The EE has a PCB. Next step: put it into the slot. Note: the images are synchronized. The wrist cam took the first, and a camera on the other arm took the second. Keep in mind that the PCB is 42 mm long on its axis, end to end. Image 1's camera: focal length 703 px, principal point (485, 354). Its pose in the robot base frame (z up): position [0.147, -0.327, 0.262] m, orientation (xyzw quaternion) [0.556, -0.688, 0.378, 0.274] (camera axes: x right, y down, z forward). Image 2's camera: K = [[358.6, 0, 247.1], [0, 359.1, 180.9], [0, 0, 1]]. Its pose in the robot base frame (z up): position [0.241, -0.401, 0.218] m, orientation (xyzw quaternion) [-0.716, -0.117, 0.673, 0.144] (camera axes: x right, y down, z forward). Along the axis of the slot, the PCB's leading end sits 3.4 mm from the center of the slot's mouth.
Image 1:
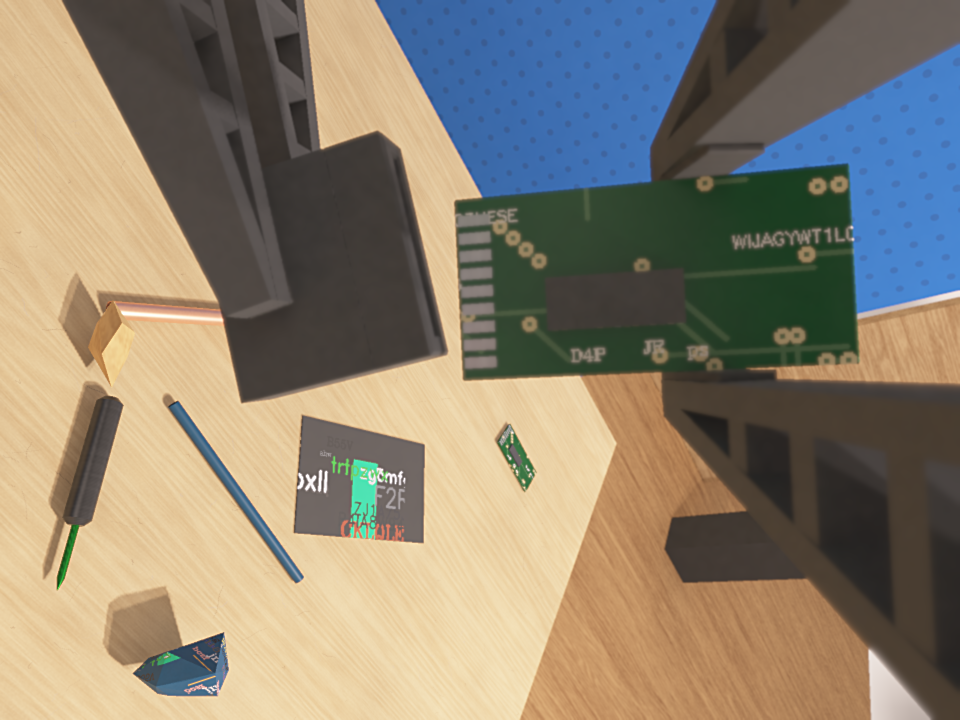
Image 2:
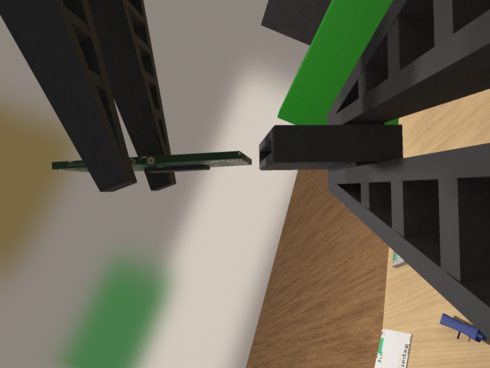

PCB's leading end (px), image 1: (459, 291)
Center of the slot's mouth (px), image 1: (416, 245)
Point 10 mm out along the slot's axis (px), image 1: (500, 221)
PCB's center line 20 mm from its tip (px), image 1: (638, 278)
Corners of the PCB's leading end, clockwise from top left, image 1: (453, 200), (456, 203), (465, 380), (462, 381)
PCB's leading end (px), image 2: (247, 158)
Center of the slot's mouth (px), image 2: (264, 151)
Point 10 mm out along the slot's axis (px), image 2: (218, 151)
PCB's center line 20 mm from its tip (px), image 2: (163, 163)
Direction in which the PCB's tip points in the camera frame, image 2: [0.99, -0.05, -0.12]
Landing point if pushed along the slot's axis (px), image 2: (261, 158)
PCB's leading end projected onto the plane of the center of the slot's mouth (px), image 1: (431, 298)

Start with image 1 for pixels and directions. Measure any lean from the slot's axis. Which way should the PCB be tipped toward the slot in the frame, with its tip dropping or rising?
dropping

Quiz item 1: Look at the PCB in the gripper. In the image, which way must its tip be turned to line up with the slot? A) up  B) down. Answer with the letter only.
B

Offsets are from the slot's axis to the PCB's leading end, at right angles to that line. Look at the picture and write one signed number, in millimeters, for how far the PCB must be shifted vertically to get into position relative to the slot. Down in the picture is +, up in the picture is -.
-6 mm

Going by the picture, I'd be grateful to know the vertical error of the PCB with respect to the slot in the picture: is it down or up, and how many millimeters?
Down, 6 mm
